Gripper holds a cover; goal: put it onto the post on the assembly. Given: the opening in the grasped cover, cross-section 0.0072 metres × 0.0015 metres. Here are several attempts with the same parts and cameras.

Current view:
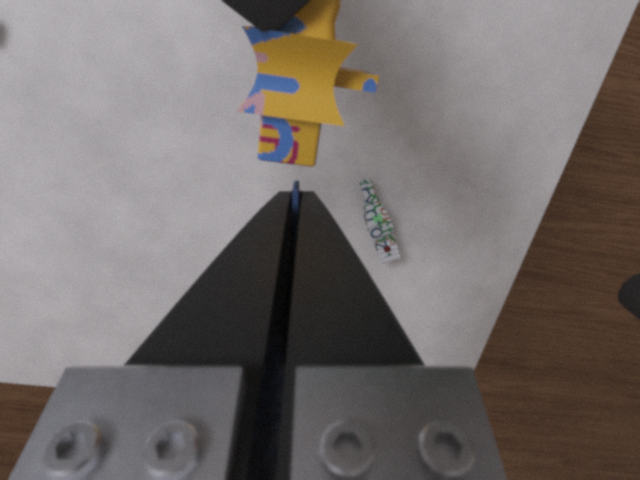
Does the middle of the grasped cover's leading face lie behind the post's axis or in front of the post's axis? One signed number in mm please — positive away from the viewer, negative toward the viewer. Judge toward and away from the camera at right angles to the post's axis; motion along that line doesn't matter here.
3.9
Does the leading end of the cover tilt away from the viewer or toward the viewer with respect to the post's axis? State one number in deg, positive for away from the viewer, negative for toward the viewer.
3
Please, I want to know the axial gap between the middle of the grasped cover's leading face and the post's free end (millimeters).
5.7

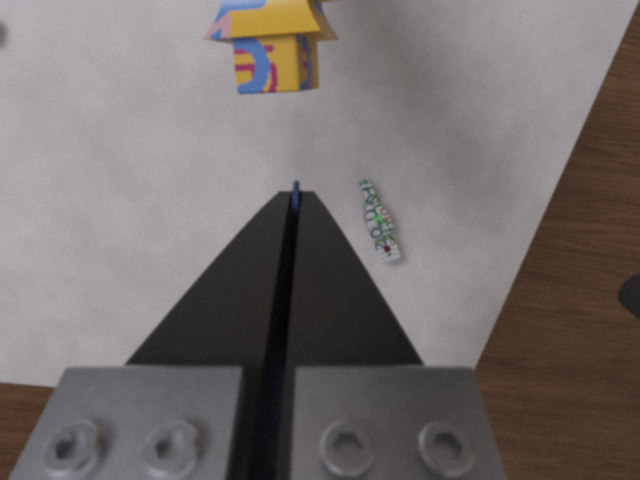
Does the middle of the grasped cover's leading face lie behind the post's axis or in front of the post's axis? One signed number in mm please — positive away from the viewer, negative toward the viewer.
-1.0
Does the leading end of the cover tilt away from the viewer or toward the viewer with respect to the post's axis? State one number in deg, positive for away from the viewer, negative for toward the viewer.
-3
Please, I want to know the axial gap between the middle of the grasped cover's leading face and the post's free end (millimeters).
18.0

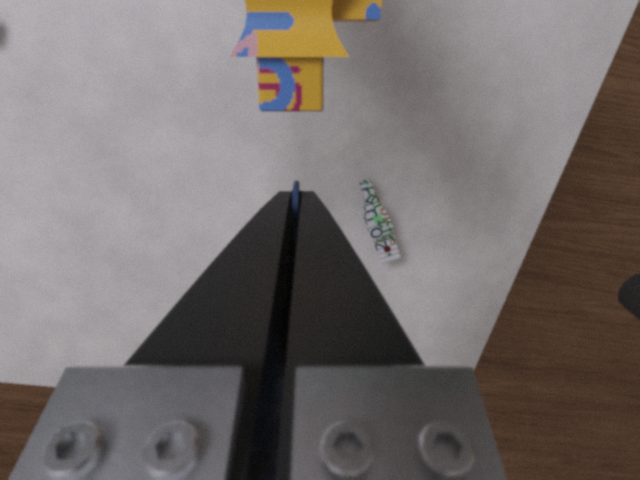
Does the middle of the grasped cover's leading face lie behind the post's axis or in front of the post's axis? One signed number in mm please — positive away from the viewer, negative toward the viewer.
0.0
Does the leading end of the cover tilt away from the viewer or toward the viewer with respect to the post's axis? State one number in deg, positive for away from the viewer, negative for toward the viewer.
0
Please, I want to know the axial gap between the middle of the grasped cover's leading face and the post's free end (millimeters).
15.2

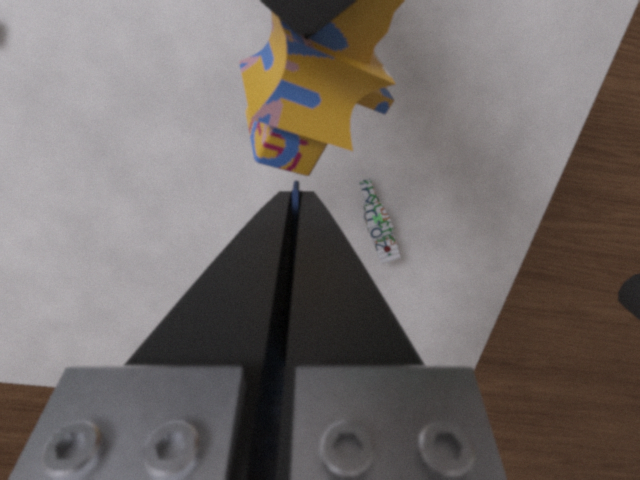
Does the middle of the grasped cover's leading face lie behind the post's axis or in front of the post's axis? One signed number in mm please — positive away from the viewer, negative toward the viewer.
-1.1
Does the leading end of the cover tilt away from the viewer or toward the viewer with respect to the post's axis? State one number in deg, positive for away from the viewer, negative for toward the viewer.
21
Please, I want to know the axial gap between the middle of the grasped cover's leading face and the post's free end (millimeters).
8.6
